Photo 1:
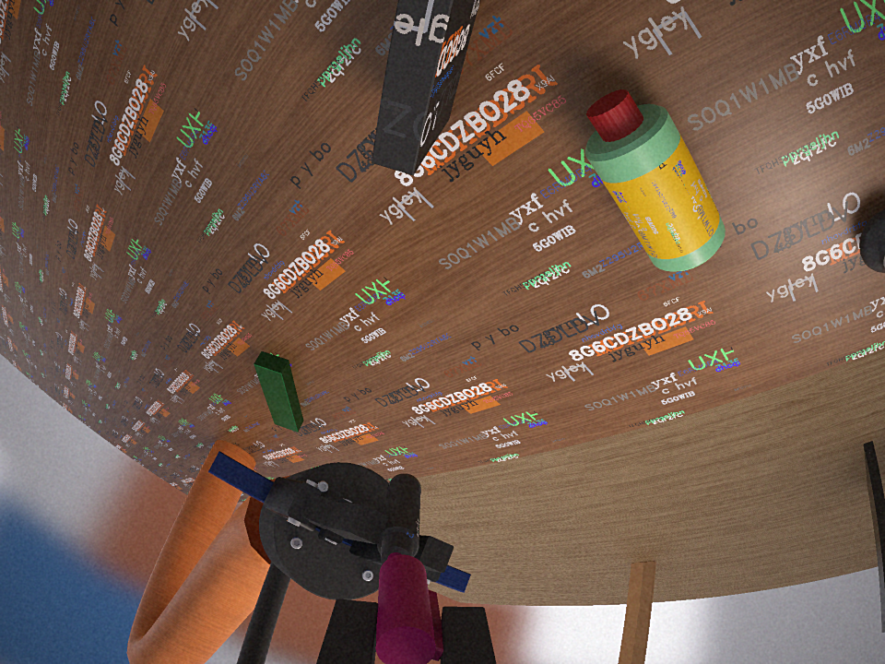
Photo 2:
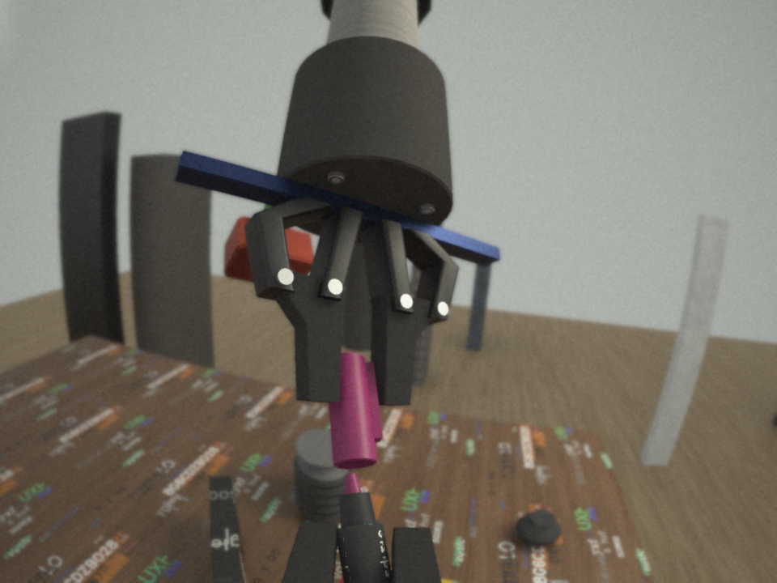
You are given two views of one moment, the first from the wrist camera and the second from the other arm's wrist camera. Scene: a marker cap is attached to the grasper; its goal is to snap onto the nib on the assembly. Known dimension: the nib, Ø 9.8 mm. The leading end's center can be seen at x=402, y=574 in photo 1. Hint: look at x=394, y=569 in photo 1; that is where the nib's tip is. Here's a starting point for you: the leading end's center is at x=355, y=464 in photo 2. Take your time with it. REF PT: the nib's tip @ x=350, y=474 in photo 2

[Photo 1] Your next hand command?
Swing the marker cap's back end 3.3° to the left, pivoting on its leading end. Move the marker cap 2.2 mm to the left and 0.6 mm away from the viewer. Then slide it straight on.
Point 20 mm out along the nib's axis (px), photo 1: x=390, y=610
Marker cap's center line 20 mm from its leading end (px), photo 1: x=404, y=615
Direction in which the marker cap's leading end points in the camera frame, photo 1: [-0.09, -0.03, 1.00]
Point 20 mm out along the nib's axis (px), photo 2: x=341, y=407
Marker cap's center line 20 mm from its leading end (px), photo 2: x=349, y=400
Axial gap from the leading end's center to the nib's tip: 3.0 mm
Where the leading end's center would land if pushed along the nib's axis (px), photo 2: x=357, y=474
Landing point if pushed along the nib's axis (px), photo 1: x=403, y=568

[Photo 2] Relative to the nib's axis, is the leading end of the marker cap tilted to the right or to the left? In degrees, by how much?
2.5° left

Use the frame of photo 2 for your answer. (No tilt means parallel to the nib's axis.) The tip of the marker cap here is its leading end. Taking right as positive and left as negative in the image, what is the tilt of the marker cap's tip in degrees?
-2.5°
